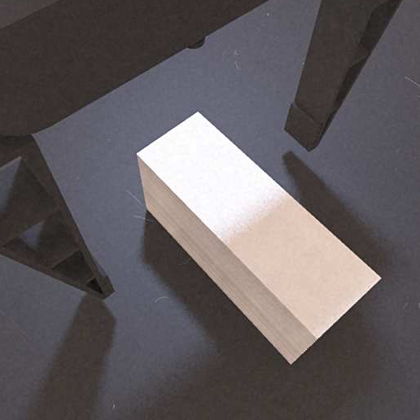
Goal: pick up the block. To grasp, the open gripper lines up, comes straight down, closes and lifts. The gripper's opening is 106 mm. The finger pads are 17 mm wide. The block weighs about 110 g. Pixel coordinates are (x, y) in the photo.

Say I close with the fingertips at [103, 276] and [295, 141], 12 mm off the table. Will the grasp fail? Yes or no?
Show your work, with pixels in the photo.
Way in: clear.
The fingers overlap it by 31 mm from their tips.
Width at the pads: 30 mm
Once gripped, the pads press on it head-on.
Weight: about 110 g
Center of mass: [244, 237], 25 mm horizontally from the middle of where it's gripped
The pads can hold that.
Answer: No
